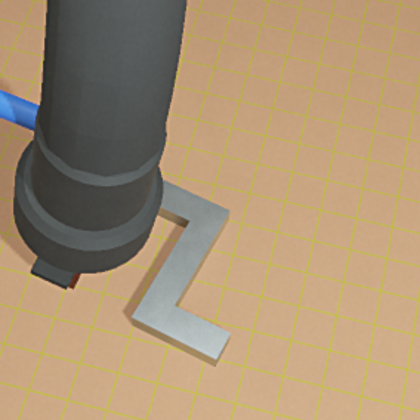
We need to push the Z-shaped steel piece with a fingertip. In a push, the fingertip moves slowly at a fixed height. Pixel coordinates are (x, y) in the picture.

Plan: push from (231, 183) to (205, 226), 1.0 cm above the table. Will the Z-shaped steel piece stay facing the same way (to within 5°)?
Yes
